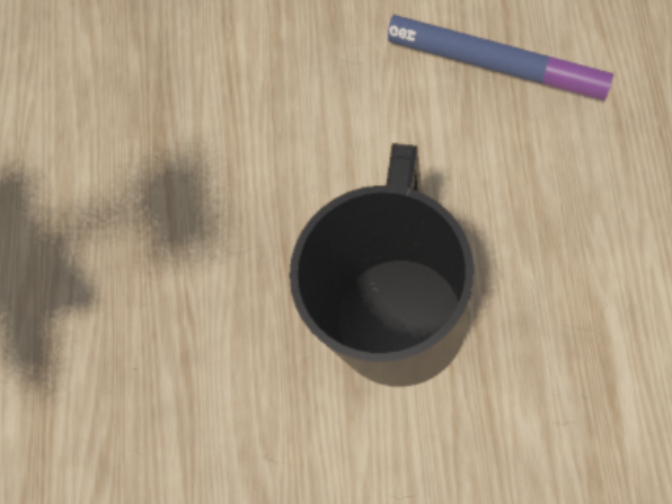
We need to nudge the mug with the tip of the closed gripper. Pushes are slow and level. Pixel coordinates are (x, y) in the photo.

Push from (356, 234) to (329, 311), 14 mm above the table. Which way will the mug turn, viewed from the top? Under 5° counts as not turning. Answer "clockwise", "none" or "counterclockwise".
counterclockwise
